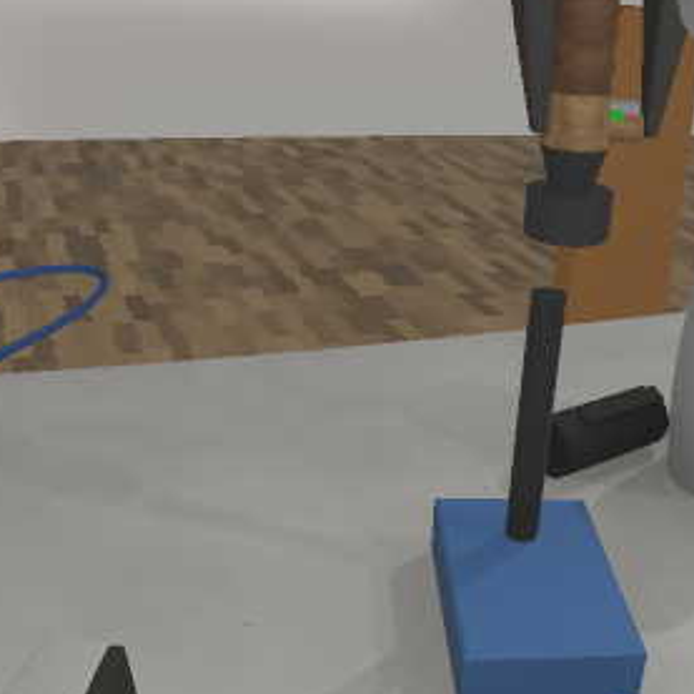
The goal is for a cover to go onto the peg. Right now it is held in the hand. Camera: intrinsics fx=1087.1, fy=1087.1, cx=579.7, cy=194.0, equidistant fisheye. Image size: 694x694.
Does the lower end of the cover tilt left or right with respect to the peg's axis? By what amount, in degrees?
Right, 2°
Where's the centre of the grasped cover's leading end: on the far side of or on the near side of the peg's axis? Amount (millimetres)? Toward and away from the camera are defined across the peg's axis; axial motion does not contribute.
Far side, 1 mm
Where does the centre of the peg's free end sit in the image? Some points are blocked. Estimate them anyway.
x=549, y=293
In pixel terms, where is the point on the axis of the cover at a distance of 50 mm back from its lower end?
x=585, y=12
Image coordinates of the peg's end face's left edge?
x=530, y=291
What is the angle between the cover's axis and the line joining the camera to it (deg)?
72°
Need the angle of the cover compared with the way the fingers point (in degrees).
7°
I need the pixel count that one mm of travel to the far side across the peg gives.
1.5
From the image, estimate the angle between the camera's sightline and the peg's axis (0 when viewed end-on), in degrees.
71°
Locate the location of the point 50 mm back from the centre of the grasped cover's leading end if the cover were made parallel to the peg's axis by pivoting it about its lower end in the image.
x=592, y=12
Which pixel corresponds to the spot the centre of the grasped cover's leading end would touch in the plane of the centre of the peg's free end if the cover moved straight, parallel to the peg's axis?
x=559, y=292
